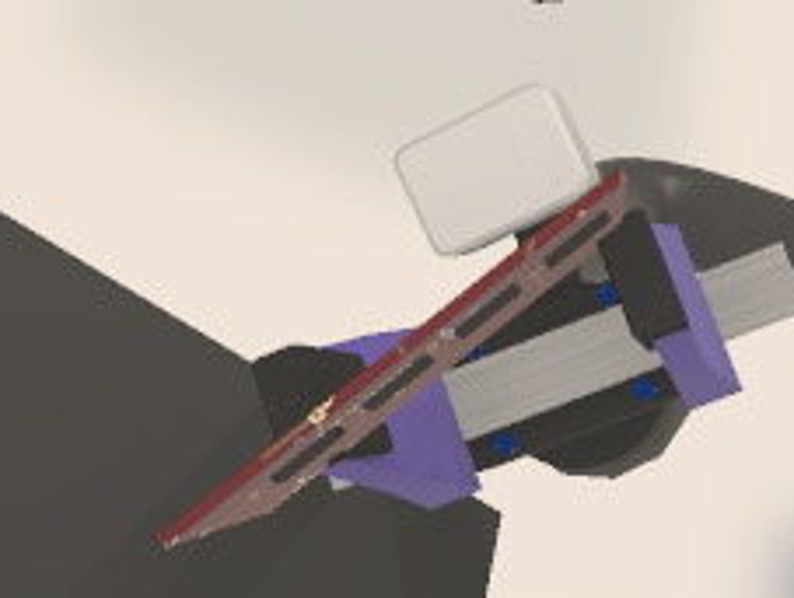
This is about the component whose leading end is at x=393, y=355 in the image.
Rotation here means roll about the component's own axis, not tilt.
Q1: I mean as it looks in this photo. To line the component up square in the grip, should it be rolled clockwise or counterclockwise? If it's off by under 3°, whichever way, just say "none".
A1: Clockwise
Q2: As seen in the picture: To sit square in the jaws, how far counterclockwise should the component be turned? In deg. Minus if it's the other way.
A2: -18
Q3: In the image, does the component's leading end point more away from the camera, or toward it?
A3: Toward
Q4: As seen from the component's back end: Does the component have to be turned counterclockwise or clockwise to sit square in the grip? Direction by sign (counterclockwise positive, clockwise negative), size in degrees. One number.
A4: 18
